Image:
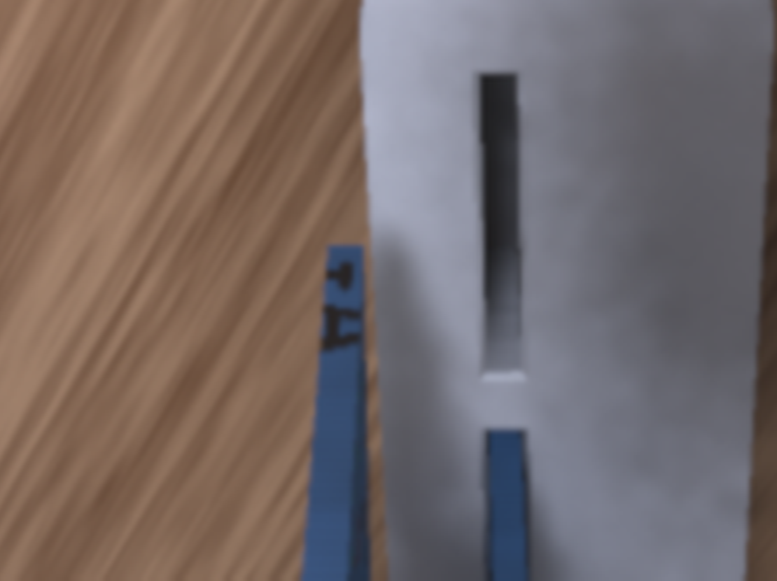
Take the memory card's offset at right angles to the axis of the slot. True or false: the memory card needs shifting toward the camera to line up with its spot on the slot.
True

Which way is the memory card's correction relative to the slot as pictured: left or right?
Right

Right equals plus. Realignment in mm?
9.2 mm

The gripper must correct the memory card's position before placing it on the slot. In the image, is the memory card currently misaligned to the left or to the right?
To the left

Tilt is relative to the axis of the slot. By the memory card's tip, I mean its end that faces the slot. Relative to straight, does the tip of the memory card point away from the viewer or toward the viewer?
away
